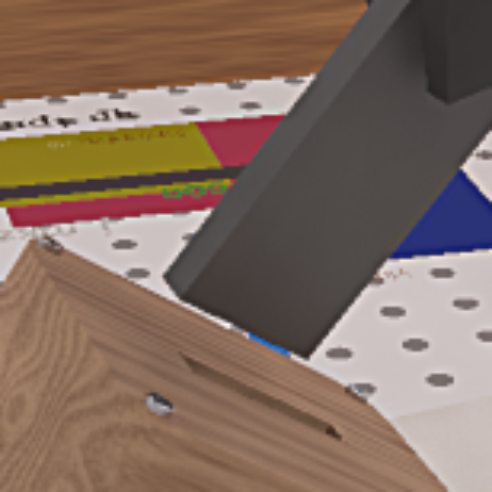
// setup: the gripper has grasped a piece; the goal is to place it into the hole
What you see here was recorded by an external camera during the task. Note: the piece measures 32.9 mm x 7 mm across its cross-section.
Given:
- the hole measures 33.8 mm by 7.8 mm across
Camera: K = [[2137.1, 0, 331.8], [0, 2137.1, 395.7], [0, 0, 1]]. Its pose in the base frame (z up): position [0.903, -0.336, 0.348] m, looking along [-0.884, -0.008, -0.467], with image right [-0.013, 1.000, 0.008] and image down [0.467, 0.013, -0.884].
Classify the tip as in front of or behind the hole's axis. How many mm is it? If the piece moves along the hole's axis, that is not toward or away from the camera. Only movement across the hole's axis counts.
Hard to tell from this view: somewhere between 2.0 mm in front and 9.0 mm behind. A closer look or another angle would help.
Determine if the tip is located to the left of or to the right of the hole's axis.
left
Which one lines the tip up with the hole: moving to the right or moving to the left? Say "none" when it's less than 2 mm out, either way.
right
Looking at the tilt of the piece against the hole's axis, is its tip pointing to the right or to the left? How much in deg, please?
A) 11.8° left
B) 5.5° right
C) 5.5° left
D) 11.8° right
C
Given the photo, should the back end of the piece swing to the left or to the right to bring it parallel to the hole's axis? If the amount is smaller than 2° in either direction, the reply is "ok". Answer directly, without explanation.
left
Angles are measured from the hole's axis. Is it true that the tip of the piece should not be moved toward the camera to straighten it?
No
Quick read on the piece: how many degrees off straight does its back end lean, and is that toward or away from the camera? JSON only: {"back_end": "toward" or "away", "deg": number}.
{"back_end": "toward", "deg": 2.1}
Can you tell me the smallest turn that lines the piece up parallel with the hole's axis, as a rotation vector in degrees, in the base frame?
[5, -2, 3]
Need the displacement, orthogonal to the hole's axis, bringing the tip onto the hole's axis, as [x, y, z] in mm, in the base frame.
[4.3, 9.4, -4.9]
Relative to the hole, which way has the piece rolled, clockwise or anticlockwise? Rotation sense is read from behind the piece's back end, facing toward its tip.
anticlockwise
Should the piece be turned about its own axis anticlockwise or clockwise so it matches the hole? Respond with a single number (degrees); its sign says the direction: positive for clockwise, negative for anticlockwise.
12.9
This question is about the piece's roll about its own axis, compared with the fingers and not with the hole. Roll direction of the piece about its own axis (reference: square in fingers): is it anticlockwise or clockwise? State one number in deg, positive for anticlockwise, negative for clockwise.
0.3
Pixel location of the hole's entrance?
[263, 398]
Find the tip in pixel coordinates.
[235, 320]
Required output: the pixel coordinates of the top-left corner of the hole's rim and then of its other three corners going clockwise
[178, 352], [330, 423], [347, 443], [192, 371]
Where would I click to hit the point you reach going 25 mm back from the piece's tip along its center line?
[324, 206]
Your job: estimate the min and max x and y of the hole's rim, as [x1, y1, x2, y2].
[178, 352, 347, 443]
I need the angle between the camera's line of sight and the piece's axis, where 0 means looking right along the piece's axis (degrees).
76.6
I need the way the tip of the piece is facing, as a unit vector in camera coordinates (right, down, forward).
[-0.61, 0.76, 0.23]
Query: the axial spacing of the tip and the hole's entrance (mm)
8.5
